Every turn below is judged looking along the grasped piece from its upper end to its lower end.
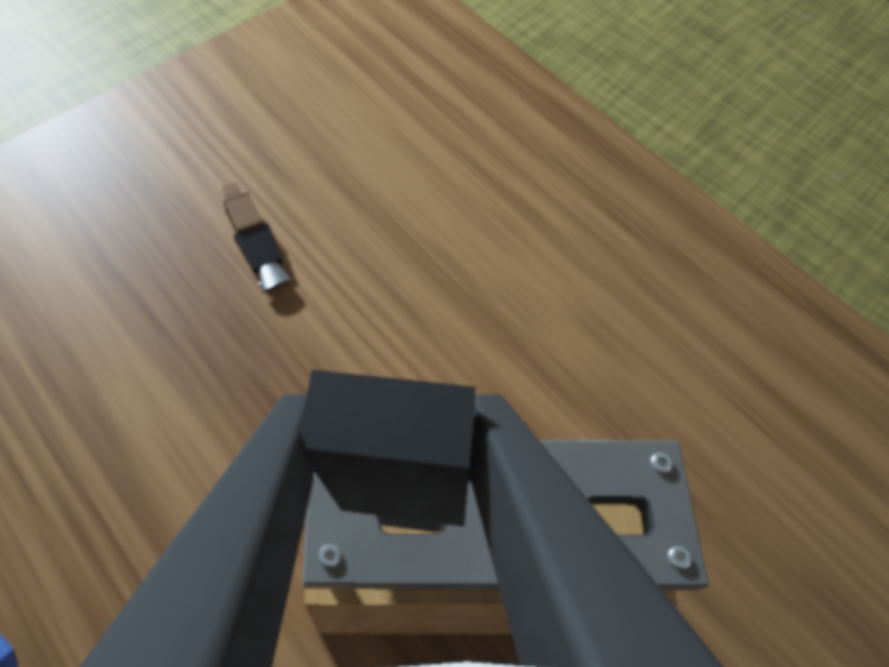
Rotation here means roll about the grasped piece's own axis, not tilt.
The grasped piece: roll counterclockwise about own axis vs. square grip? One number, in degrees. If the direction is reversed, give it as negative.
-8

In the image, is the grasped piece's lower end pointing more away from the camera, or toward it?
away
